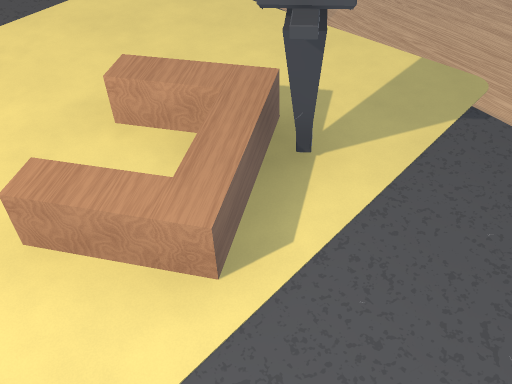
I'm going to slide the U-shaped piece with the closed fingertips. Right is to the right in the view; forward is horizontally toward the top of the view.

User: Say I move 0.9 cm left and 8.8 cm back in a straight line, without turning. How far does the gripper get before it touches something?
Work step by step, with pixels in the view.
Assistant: Path of the gripper's tip: (304, 145) to (296, 264)
Height above the table: 0.5 cm to 0.5 cm
Nothing is in the way.
Answer: All the way
